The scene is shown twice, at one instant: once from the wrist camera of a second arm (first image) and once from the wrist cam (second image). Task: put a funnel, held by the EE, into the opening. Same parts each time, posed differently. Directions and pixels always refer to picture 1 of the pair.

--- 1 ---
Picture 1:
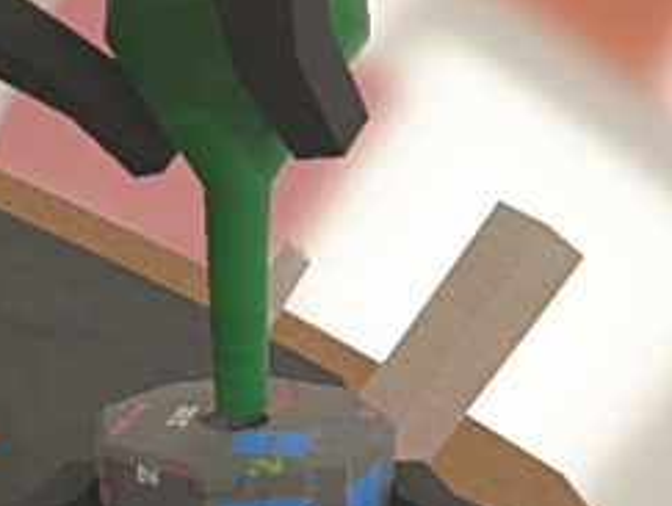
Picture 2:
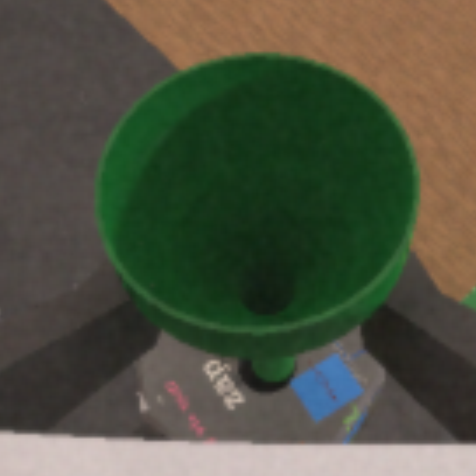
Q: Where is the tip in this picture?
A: [241, 407]

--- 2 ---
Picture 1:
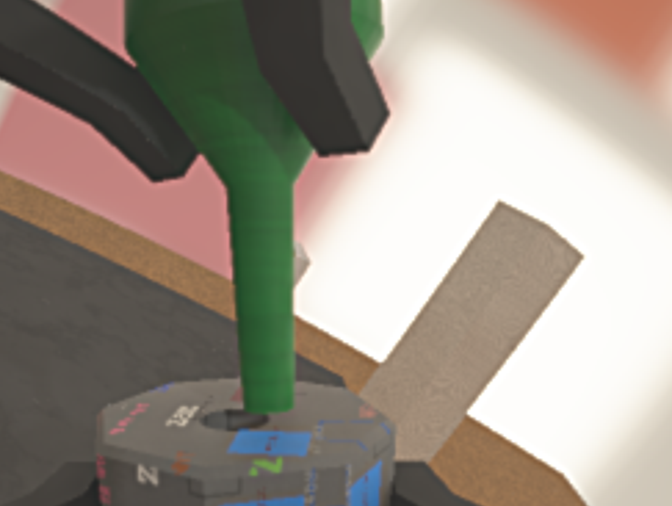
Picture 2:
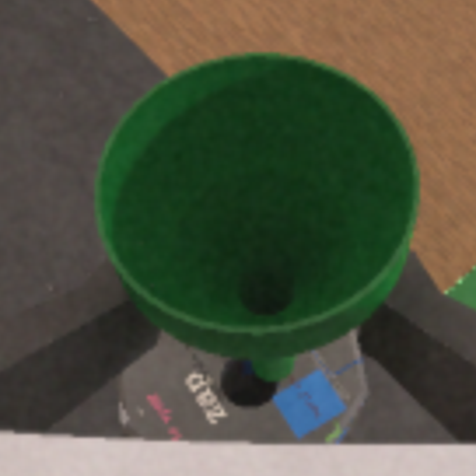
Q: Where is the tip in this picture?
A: [268, 407]

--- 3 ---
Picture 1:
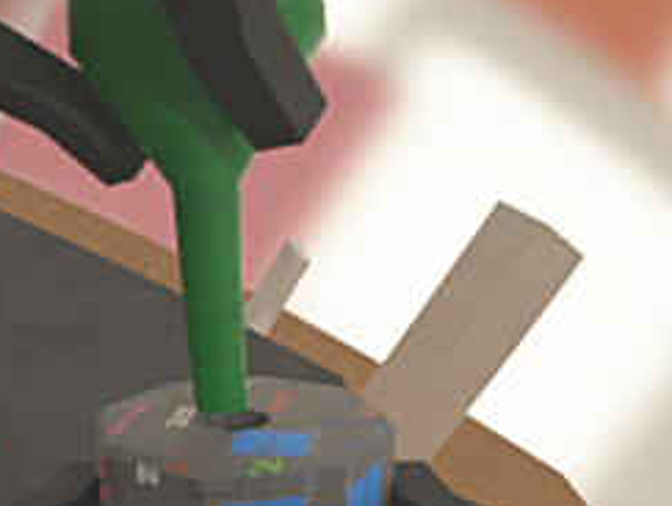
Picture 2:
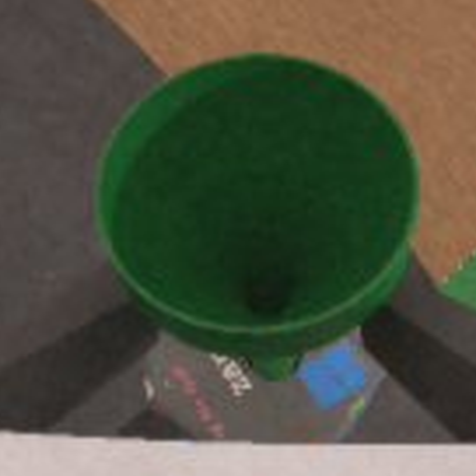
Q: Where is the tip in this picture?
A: [221, 407]

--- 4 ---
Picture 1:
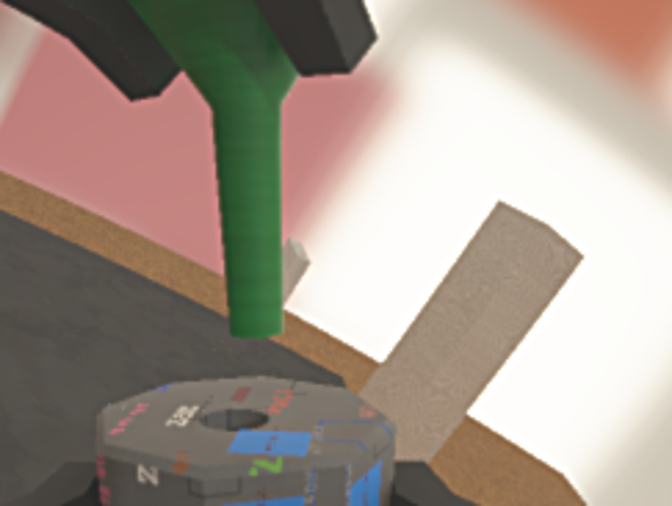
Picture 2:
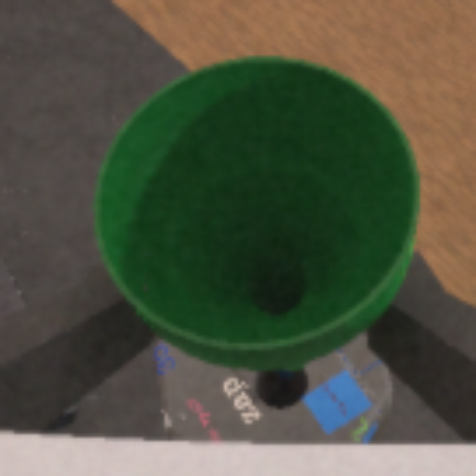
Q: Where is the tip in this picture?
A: [256, 332]
